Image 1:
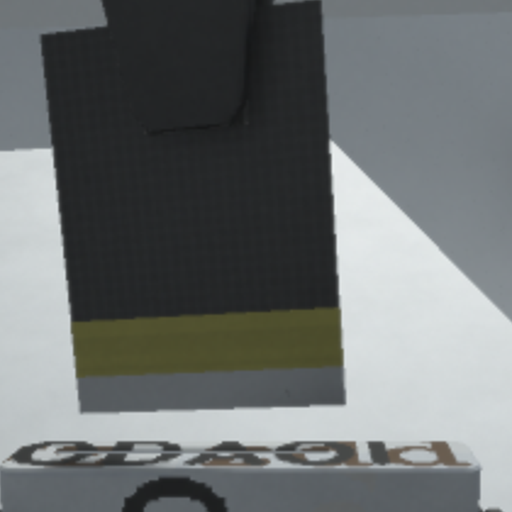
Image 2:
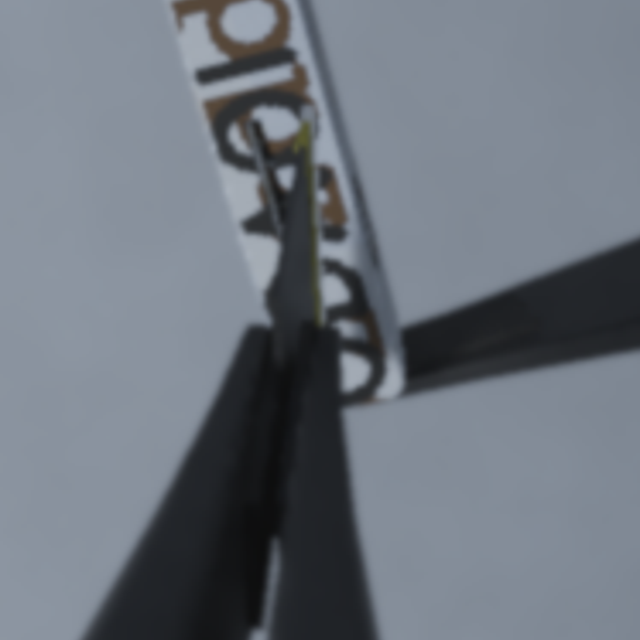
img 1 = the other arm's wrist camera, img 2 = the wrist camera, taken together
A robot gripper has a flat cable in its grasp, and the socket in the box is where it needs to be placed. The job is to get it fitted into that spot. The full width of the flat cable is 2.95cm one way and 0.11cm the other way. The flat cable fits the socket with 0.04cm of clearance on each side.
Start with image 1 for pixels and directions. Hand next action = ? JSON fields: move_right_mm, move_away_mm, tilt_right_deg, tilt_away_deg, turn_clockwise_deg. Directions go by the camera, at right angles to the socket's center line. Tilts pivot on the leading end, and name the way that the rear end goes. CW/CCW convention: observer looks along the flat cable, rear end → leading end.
{"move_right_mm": -2.1, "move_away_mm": 3.6, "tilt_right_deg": 3, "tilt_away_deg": -4, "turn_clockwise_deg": -12}
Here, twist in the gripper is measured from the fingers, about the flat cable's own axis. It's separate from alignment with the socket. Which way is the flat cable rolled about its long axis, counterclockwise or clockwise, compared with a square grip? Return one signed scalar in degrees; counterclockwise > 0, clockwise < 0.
2
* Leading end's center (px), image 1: (209, 408)
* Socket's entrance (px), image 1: (191, 450)
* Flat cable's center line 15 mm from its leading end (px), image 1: (197, 266)
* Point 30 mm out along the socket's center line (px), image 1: (183, 171)
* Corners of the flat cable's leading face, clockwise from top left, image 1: (81, 413), (85, 412), (344, 403), (342, 405)
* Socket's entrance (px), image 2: (292, 253)
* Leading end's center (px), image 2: (316, 243)
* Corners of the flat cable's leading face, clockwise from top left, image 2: (303, 108), (314, 107), (328, 366), (317, 366)
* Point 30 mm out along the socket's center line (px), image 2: (280, 382)
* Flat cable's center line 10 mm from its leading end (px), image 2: (310, 288)
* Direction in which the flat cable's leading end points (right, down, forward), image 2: [-0.01, -0.43, 0.90]
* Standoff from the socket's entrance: 5.4 mm
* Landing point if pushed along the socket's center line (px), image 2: (317, 224)
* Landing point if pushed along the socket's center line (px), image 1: (210, 458)
